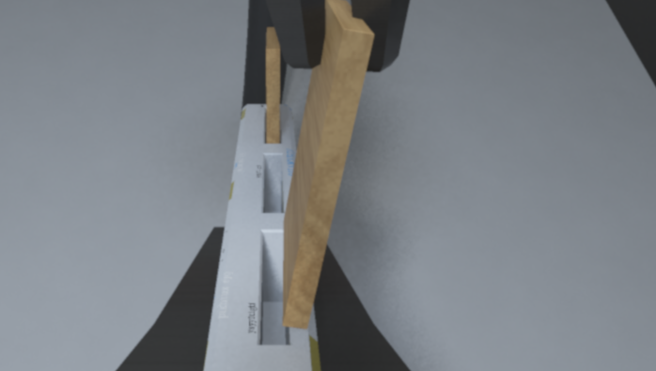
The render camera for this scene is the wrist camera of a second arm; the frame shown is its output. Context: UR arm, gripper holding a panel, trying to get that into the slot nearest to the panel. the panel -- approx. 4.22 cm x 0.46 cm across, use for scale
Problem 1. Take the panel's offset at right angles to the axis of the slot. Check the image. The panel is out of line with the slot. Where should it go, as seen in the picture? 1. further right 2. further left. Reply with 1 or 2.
2
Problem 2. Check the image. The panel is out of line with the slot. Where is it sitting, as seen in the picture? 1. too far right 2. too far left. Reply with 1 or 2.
1
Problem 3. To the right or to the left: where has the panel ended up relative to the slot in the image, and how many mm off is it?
To the right, 4.1 mm
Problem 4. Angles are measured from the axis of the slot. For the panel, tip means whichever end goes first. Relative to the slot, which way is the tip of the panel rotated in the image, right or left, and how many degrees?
Left, 9 degrees
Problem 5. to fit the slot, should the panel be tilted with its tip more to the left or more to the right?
right
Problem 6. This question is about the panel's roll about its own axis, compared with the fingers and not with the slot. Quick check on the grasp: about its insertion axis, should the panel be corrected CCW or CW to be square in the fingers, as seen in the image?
CW
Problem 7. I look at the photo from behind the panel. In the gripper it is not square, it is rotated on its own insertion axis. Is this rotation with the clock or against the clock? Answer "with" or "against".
against
